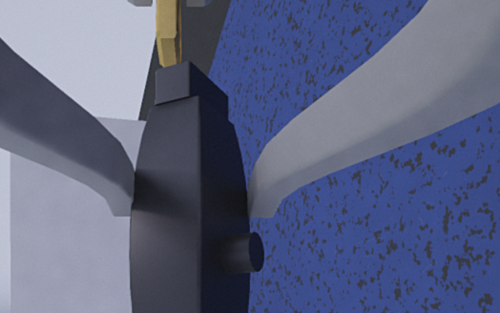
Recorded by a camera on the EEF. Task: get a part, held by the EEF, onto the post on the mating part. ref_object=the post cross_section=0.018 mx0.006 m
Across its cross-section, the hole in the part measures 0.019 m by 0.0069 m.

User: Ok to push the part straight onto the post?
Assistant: Not yet. Swing the part's back end 2° away from the viewer, pivoting on its leading end. Roll it 28° clockwise, as seen from its back end. Shift the part 6.7 mm to the left and 1.8 mm toward the viewer. Then guide it straight on.
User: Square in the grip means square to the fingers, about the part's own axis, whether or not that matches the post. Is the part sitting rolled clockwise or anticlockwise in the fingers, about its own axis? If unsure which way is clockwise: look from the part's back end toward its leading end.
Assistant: anticlockwise
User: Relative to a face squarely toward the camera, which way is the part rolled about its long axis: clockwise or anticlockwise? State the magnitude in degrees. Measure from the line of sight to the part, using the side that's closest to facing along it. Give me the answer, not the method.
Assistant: anticlockwise, 29°
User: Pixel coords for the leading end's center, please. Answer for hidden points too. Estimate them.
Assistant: x=193, y=83
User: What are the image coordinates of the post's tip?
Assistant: x=168, y=53
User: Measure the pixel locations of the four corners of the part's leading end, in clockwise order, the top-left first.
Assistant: x=154, y=69, x=190, y=59, x=229, y=96, x=197, y=104
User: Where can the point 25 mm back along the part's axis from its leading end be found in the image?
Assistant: x=193, y=173
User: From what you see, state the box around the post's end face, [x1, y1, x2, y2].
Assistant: [160, 38, 177, 67]
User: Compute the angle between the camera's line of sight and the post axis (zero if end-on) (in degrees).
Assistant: 62°
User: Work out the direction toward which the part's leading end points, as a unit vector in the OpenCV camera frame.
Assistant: [0.00, -0.99, 0.15]
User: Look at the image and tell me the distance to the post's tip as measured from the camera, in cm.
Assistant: 16.8 cm
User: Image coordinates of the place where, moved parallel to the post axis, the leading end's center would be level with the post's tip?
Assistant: x=193, y=57
